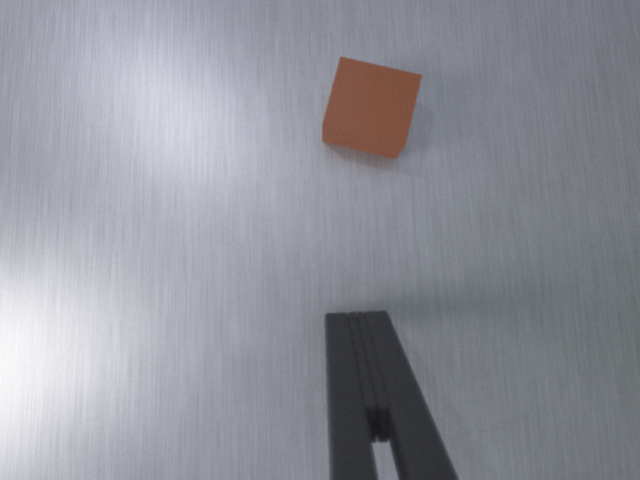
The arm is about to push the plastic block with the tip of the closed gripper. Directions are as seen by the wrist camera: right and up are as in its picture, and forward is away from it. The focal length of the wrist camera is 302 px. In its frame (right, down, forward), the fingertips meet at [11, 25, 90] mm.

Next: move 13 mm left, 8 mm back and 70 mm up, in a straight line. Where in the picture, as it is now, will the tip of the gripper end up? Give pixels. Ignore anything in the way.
[312, 76]

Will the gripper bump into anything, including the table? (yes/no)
no

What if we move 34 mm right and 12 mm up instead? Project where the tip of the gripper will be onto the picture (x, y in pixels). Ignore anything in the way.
[468, 286]

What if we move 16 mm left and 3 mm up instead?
[302, 315]

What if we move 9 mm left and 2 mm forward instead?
[327, 323]
